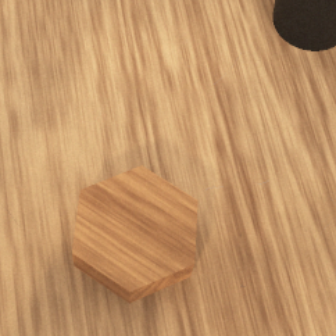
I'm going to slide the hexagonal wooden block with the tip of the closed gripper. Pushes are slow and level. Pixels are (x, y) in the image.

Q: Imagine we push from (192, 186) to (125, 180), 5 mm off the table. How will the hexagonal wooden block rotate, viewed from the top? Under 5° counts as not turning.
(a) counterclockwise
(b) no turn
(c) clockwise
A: a
